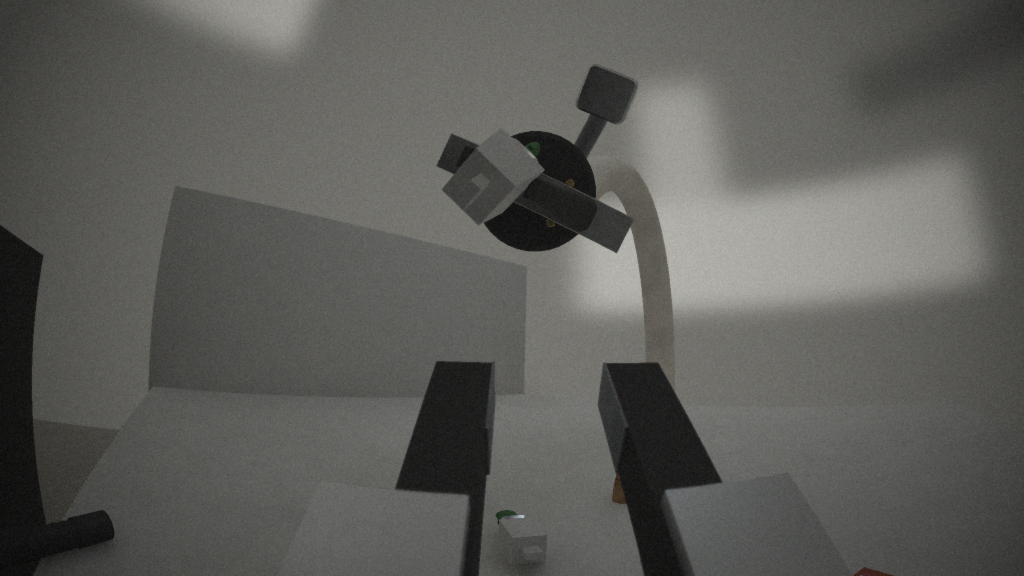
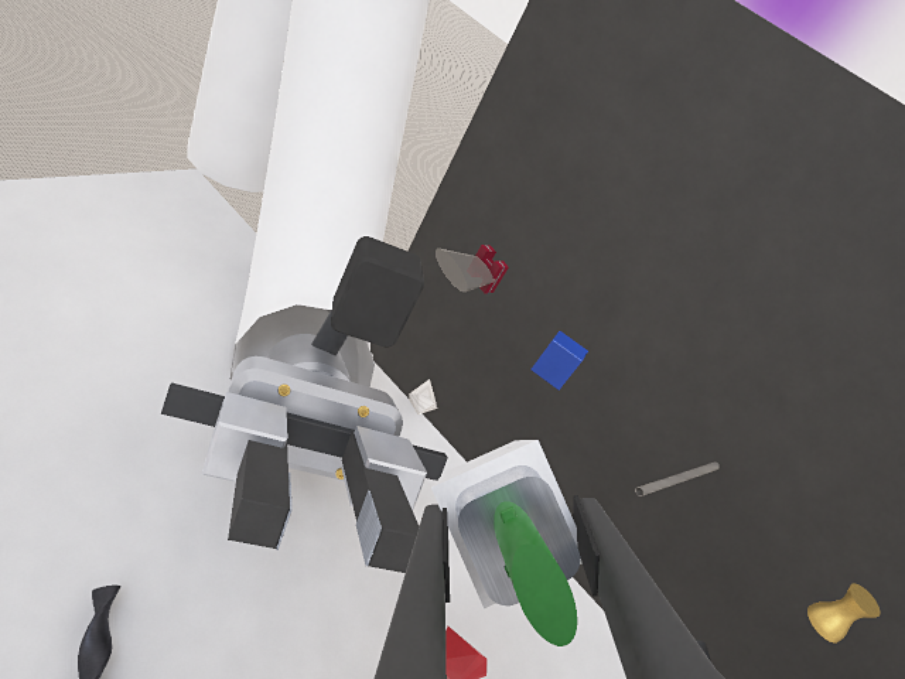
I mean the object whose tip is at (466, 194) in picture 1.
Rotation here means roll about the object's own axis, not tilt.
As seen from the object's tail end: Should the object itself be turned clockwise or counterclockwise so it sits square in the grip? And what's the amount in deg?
21 degrees clockwise
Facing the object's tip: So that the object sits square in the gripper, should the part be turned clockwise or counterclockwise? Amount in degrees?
21 degrees counterclockwise
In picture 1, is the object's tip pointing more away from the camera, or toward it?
Toward
